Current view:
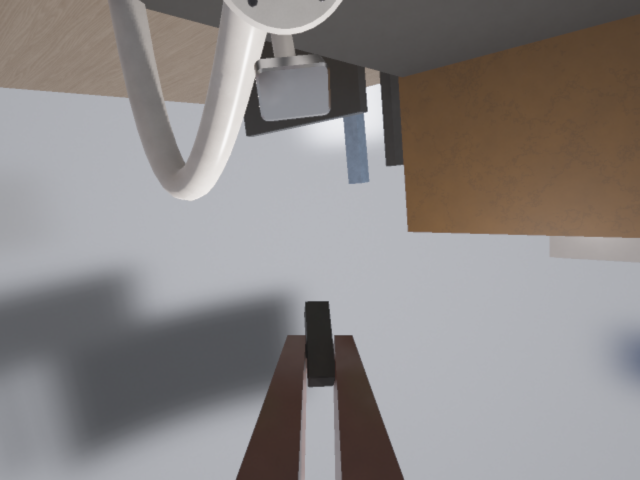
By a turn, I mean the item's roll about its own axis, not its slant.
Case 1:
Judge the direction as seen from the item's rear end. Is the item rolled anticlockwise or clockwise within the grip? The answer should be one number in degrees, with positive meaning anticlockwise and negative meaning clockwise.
-5

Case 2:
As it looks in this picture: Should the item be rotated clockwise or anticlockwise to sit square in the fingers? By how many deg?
5° anticlockwise
